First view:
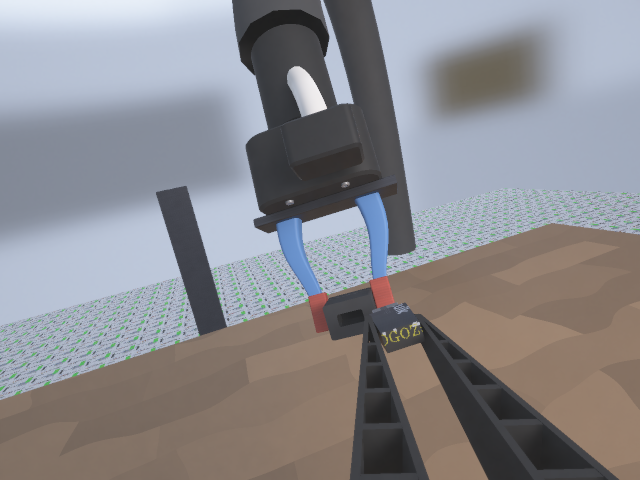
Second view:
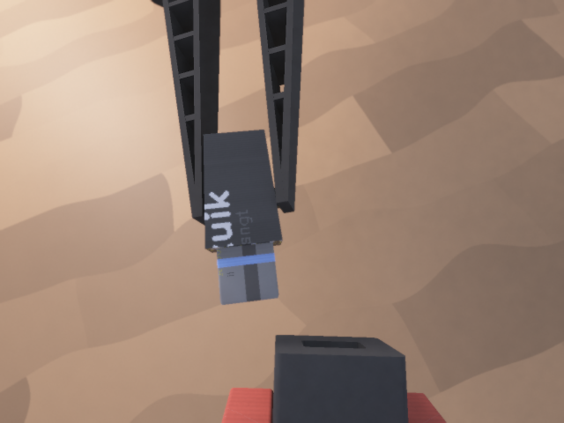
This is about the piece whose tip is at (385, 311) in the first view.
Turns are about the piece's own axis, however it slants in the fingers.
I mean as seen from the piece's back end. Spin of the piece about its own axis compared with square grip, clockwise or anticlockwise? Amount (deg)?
16 degrees anticlockwise

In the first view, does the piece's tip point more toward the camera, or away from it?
Away
